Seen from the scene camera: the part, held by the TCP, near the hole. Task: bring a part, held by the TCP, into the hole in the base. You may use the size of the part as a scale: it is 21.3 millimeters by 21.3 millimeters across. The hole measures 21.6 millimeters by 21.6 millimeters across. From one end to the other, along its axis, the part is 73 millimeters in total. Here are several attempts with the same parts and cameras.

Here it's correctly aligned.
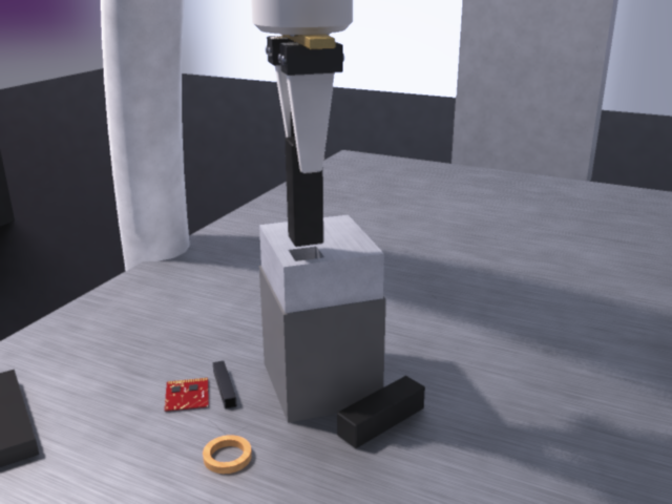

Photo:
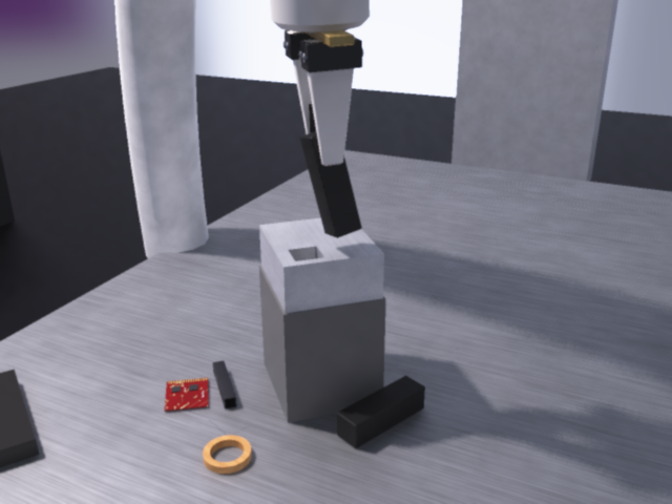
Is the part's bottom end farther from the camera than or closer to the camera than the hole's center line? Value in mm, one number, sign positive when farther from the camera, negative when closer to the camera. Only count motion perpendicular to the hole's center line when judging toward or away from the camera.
7.5
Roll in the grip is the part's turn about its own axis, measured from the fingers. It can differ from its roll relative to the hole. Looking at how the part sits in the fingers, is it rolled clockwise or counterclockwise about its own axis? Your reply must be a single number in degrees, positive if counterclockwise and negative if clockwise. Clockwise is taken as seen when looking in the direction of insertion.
10.5
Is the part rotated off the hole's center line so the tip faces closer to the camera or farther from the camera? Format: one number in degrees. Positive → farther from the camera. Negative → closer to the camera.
-6.3
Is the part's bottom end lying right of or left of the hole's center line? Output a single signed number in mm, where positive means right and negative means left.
27.1
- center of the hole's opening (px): x=306, y=253
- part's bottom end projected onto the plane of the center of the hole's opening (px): x=343, y=249
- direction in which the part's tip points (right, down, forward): [0.24, 0.92, 0.30]

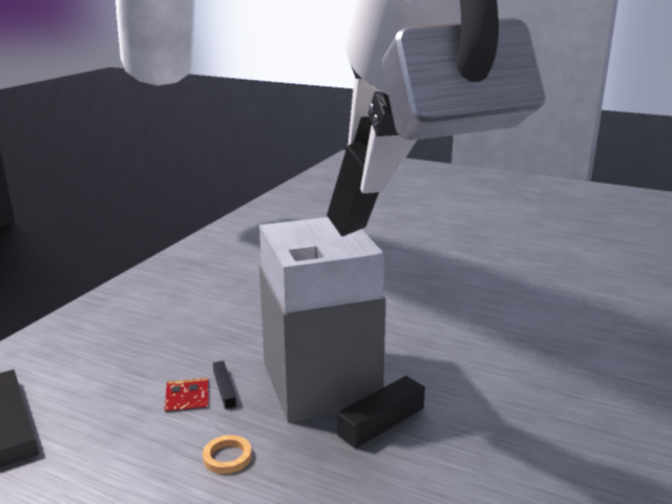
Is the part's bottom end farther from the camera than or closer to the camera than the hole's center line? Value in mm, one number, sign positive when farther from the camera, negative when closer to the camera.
-2.8
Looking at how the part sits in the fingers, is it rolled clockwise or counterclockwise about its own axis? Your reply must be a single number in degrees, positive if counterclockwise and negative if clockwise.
17.7
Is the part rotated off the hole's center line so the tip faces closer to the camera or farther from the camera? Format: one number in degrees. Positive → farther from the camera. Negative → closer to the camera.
32.4
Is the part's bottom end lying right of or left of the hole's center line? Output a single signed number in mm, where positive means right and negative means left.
28.6
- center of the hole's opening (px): x=306, y=253
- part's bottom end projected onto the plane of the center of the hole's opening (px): x=346, y=254
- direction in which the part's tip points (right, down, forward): [-0.19, 0.55, 0.81]

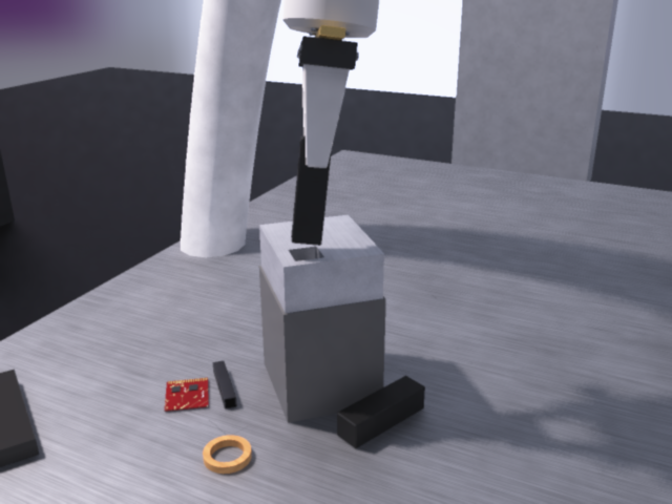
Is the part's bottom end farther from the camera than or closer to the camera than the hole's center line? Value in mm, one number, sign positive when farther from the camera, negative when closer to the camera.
0.0
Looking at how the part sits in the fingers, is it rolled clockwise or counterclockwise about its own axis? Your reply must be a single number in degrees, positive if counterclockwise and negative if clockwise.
0.0
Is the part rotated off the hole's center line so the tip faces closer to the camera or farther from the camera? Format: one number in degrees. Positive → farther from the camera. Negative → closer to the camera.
-11.2
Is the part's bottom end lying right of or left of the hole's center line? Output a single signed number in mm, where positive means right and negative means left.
0.1
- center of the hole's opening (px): x=306, y=253
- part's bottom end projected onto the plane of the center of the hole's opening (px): x=306, y=253
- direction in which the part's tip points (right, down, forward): [-0.11, 0.97, 0.21]

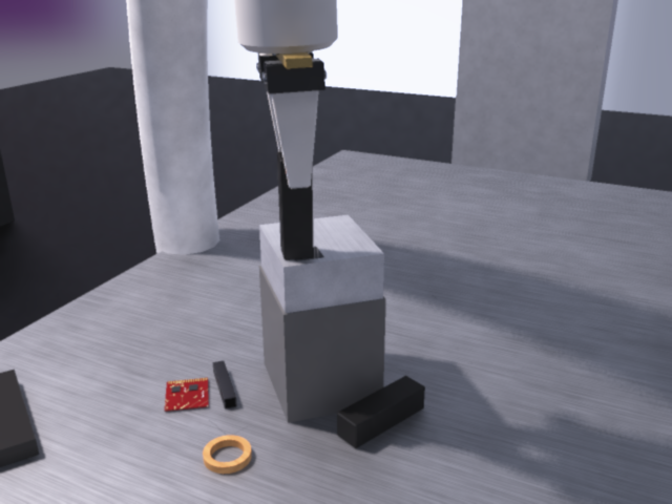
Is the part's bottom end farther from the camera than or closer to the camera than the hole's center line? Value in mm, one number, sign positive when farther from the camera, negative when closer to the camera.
-0.3
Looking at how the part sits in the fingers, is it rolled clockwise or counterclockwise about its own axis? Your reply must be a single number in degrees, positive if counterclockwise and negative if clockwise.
0.0
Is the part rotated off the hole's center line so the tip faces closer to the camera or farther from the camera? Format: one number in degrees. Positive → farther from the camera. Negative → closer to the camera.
0.0
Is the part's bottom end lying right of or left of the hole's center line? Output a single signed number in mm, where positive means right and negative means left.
-6.5
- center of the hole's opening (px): x=306, y=253
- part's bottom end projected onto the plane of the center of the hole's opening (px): x=297, y=254
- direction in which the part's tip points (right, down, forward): [0.00, 0.92, 0.40]

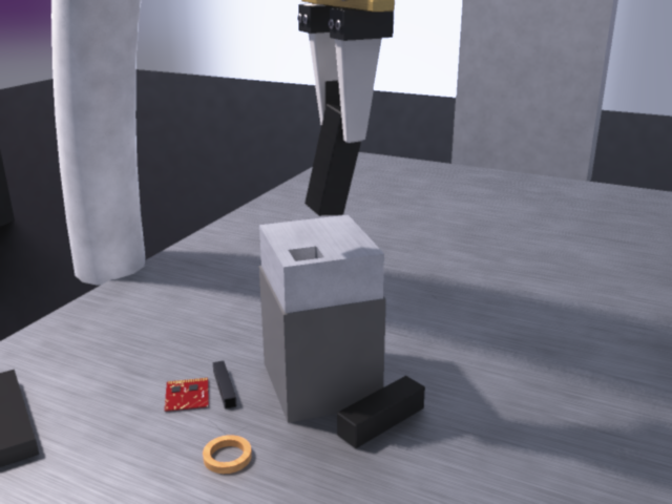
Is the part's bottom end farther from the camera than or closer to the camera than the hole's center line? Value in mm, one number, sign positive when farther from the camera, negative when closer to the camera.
3.8
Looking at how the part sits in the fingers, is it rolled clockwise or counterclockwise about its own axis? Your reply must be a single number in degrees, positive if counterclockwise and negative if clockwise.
1.9
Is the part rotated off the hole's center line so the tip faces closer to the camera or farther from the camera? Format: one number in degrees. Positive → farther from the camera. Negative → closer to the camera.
1.6
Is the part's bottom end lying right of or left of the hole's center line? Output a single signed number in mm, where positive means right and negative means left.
13.1
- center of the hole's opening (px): x=306, y=253
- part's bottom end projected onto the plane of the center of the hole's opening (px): x=324, y=251
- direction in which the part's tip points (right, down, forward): [-0.22, 0.89, 0.41]

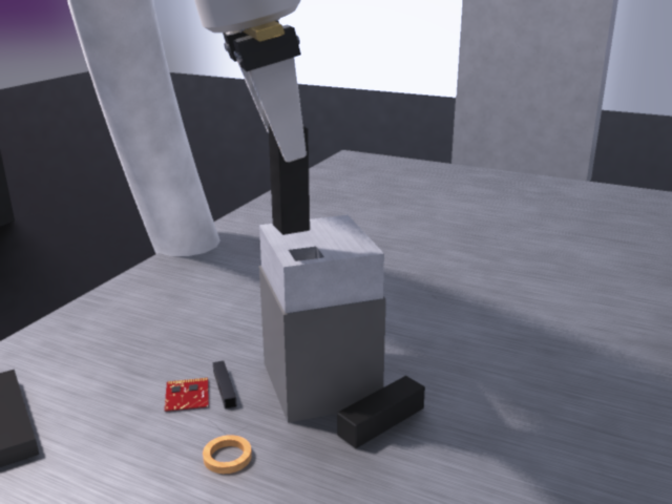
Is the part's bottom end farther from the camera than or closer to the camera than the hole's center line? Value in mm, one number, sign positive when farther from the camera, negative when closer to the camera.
1.5
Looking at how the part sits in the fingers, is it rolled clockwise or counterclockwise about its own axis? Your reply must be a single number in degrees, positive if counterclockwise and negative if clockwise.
6.5
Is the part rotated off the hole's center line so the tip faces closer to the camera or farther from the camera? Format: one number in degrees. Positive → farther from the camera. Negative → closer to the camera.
0.0
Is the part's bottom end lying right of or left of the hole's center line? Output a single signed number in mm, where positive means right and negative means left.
-10.1
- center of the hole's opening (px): x=306, y=253
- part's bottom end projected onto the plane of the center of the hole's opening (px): x=292, y=253
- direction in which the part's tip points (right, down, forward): [0.00, 0.92, 0.40]

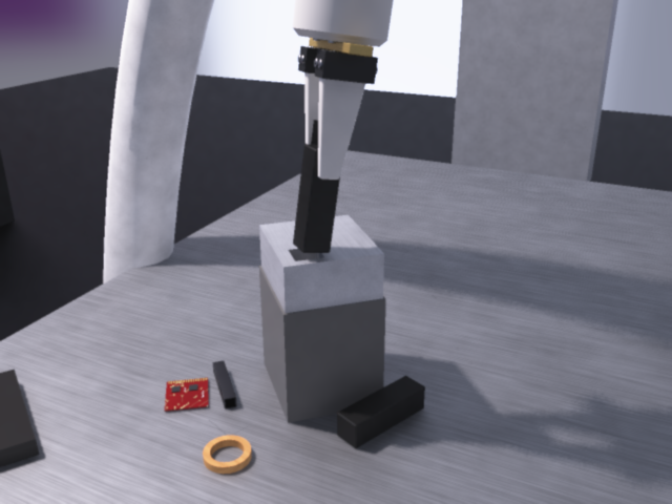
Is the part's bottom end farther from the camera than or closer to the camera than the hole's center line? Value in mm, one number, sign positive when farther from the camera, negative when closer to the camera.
0.5
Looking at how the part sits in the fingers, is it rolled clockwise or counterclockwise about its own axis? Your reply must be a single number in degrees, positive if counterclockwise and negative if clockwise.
6.5
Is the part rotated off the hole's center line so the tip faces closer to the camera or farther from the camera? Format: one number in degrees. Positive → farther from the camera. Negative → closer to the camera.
-6.3
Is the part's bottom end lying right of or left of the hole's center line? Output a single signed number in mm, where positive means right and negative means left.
3.7
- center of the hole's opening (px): x=306, y=253
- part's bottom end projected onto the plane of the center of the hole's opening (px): x=311, y=253
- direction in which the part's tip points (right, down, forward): [-0.13, 0.95, 0.29]
